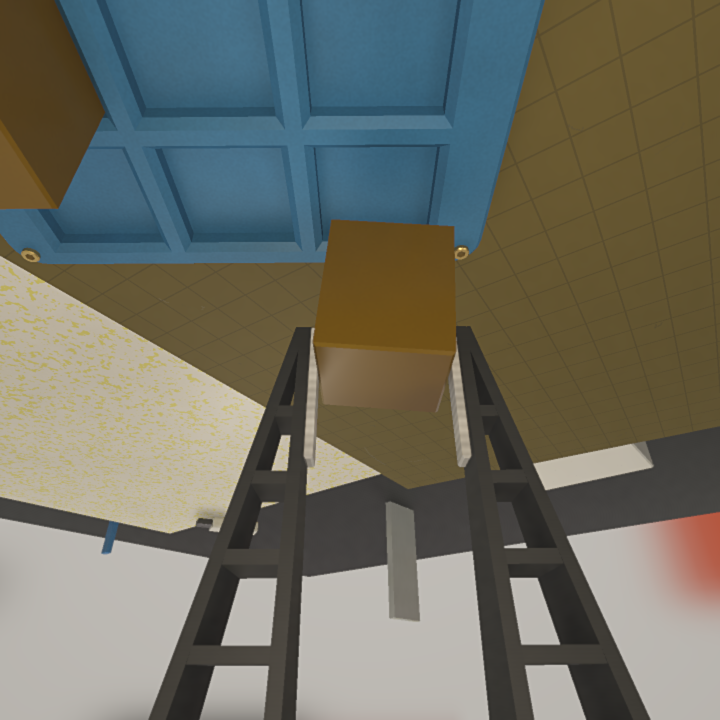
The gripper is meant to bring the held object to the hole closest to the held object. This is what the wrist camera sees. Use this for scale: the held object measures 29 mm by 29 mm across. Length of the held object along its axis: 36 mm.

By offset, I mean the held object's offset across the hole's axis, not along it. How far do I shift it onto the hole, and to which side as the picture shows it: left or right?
3 mm to the left
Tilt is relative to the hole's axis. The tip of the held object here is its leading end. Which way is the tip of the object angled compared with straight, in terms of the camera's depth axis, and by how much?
Toward the camera, 2°
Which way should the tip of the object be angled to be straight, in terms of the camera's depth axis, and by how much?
Away from the camera, 2°
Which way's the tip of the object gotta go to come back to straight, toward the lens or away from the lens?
Away
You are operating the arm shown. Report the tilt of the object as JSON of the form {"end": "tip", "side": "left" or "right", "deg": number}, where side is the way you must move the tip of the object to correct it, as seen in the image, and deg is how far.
{"end": "tip", "side": "left", "deg": 5}
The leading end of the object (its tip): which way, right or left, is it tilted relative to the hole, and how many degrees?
Right, 5°
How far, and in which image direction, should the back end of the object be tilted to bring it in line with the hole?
5° to the right
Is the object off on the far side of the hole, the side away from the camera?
Yes
